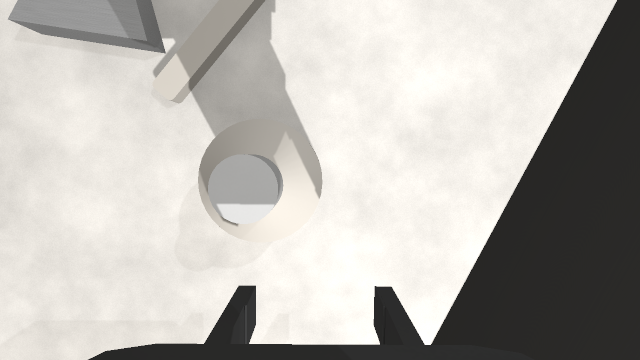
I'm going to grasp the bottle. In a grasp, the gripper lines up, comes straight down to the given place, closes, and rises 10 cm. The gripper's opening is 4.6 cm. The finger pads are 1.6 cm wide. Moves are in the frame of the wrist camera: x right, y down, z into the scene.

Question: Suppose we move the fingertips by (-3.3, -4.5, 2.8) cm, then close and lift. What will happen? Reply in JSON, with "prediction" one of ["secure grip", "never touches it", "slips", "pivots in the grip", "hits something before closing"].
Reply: {"prediction": "secure grip"}

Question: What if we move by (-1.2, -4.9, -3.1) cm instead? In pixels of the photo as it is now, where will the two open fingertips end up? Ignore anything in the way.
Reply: (198, 179) and (350, 181)

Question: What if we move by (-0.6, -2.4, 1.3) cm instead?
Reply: (246, 237) and (354, 238)
